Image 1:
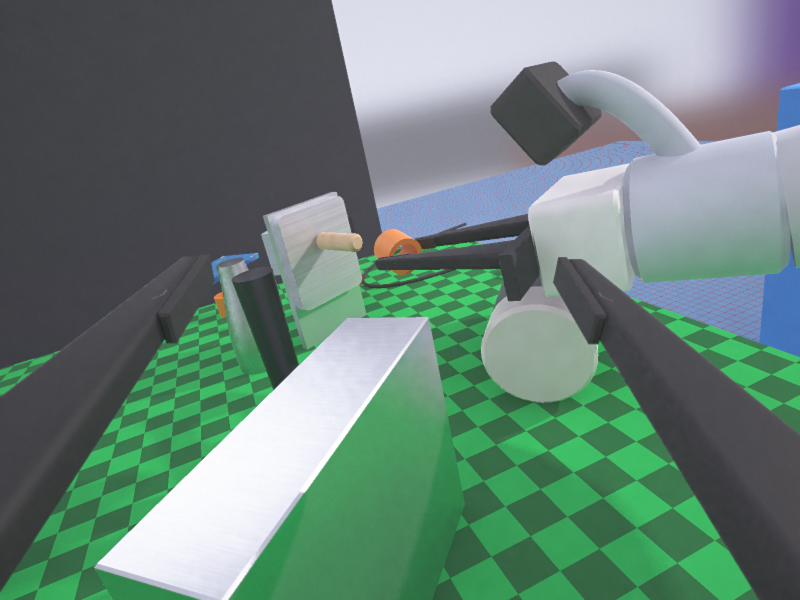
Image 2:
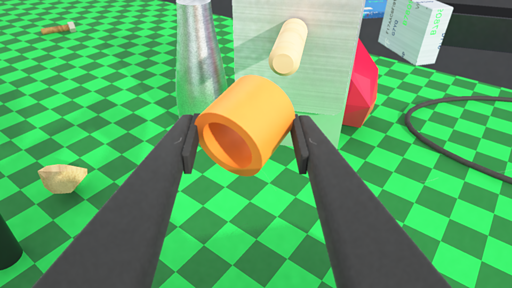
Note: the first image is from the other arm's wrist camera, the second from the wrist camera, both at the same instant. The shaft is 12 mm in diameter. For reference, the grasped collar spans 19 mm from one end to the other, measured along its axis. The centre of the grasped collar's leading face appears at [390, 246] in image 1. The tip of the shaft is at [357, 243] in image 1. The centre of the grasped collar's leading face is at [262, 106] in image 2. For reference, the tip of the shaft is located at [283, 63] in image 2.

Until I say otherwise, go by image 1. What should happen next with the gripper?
Swing the grasped collar's back end 15° up in the image and 15° farther from the camera, pivoting on its leading end. Move the grasped collar 1.5 mm farther from the camera. Then push it straight on.
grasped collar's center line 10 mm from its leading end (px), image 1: [398, 251]
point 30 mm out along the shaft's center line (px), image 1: [390, 245]
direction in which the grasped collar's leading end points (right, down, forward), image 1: [-0.48, -0.39, 0.79]
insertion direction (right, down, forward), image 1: [-0.72, -0.12, 0.68]
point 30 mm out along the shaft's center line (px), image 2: [269, 103]
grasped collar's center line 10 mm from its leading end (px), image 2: [245, 126]
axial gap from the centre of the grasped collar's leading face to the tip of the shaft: 31.7 mm
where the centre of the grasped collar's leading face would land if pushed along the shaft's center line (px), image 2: [278, 64]
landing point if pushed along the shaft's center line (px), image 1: [355, 244]
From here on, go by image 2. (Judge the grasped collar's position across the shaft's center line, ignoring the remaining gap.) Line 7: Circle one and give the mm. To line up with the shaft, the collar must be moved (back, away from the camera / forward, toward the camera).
Forward, toward the camera, 0.8 mm
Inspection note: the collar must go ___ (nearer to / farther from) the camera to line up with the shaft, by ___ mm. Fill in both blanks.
Nearer to, 0.8 mm
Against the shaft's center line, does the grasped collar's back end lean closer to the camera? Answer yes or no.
no
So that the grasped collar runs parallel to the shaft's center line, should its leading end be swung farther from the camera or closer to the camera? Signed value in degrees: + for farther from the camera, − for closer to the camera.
14
